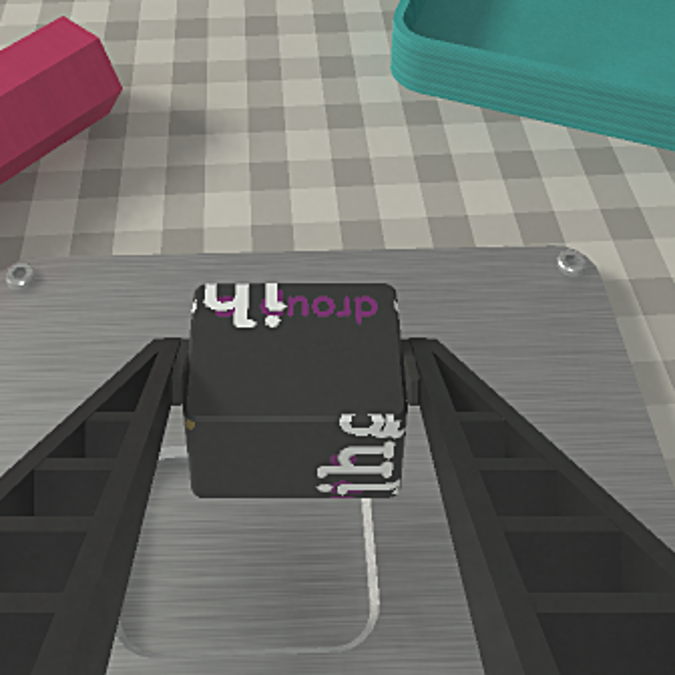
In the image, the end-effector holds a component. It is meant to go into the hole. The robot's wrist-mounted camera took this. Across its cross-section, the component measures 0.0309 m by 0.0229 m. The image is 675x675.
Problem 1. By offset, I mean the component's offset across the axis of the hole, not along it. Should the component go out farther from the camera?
No
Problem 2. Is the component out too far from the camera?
Yes
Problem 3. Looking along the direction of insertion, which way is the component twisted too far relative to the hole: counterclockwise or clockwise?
clockwise
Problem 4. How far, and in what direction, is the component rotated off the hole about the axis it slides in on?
2 degrees clockwise
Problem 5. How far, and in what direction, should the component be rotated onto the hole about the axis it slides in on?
2 degrees counterclockwise
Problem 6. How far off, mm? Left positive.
-8.3 mm
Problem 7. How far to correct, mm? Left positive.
8.3 mm
